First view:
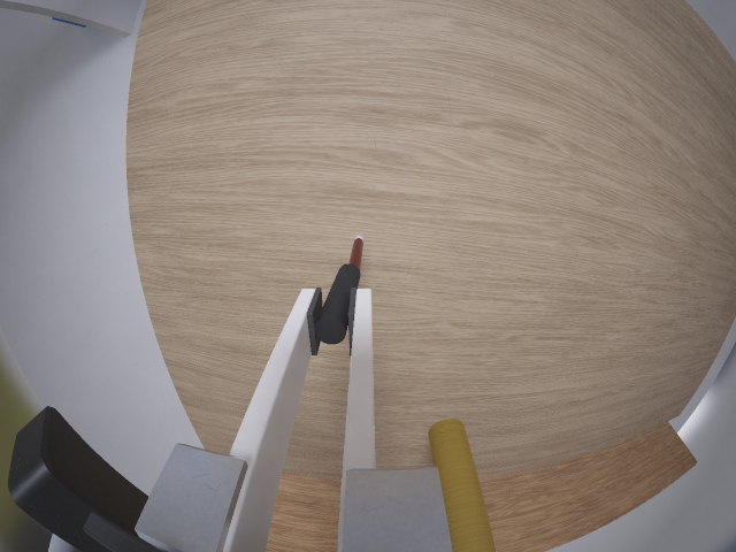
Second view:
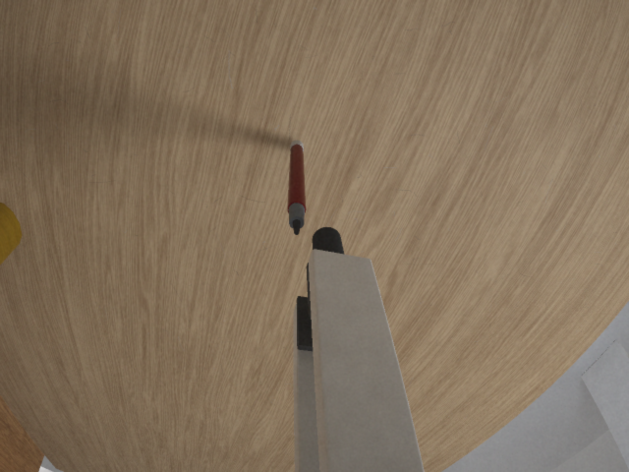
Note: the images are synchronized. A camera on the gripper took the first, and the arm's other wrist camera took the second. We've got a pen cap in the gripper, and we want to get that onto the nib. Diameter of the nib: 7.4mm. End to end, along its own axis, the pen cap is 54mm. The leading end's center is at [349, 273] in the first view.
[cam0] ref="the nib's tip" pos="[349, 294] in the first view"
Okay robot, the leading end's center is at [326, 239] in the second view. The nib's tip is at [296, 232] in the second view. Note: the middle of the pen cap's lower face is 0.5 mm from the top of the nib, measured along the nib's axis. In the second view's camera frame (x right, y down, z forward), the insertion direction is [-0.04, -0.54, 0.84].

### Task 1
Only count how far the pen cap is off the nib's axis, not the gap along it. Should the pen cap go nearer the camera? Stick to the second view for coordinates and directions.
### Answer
Yes

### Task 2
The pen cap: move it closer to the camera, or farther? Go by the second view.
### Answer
Closer

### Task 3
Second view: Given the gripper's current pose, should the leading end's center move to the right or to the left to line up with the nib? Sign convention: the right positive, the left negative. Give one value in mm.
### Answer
-12

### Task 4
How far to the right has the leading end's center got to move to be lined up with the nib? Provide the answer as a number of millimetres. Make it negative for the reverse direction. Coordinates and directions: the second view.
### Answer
-12

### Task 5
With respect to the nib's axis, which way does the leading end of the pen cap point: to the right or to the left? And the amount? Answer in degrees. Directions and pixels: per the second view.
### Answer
Right, 0.1 degrees
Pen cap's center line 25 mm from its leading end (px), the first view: [342, 295]
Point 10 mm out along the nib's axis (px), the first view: [348, 303]
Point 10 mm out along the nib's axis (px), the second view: [296, 246]
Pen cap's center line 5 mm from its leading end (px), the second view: [327, 245]
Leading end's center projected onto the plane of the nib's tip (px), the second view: [326, 238]
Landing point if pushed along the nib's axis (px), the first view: [349, 273]

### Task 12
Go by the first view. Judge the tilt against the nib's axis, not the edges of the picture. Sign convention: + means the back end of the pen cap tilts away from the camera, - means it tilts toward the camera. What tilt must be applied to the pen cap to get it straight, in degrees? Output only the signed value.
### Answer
-1.8

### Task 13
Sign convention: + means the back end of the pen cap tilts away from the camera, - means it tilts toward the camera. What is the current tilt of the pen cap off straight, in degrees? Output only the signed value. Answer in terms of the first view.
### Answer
+1.8

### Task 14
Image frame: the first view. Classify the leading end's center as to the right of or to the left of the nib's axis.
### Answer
Left

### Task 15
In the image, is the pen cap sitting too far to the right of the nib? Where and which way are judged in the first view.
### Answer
No
